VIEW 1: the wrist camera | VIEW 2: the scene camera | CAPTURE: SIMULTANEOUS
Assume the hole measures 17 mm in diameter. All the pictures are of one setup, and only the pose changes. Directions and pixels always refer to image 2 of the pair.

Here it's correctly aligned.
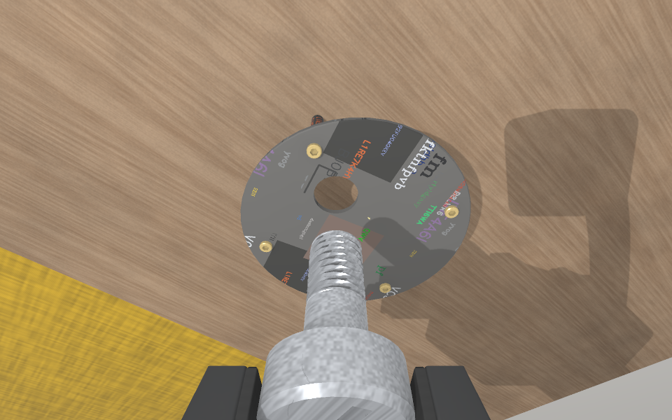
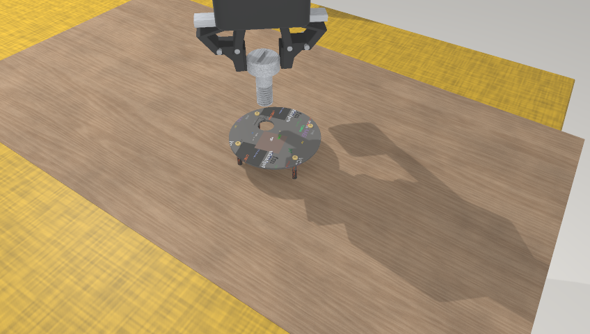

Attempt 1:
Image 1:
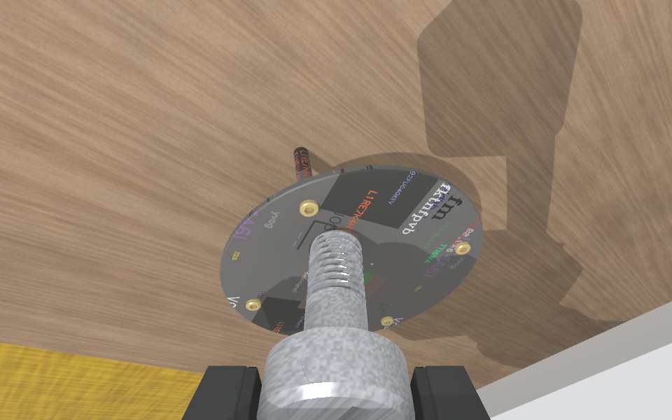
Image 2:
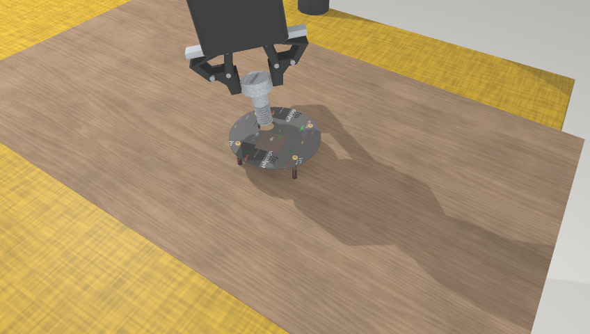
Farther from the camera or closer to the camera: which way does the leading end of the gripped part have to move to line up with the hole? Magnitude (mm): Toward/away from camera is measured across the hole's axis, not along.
closer, 2.7 mm
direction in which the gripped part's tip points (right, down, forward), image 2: [0.15, 0.75, 0.64]

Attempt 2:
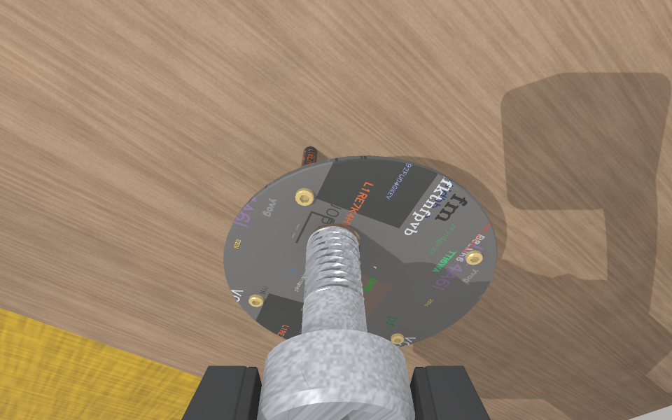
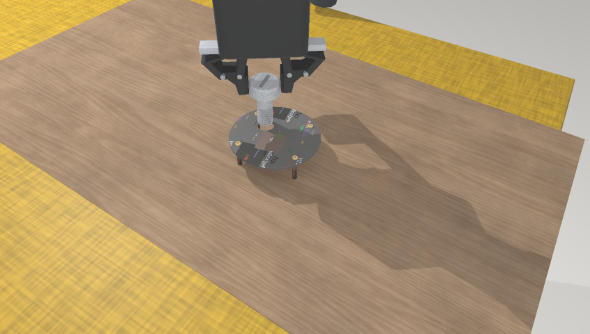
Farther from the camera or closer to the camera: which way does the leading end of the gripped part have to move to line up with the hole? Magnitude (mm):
closer, 2.8 mm
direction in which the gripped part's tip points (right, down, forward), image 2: [-0.05, 0.66, 0.75]

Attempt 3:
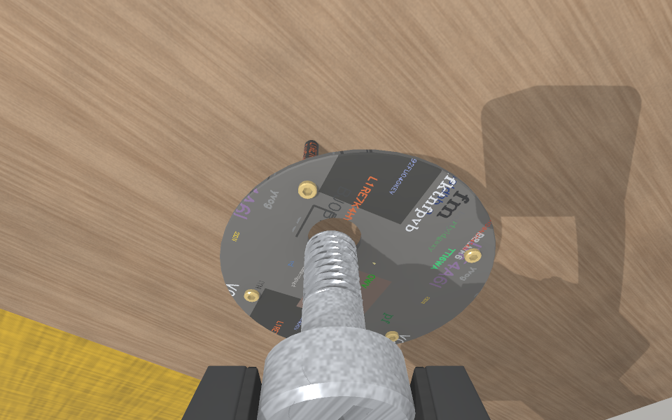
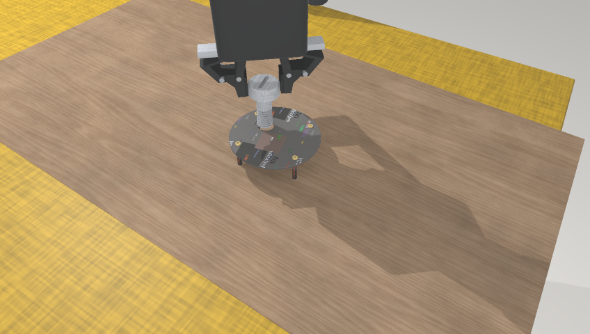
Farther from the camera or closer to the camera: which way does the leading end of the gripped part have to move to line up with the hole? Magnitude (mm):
farther, 1.4 mm
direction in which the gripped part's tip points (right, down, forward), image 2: [-0.04, 0.70, 0.72]
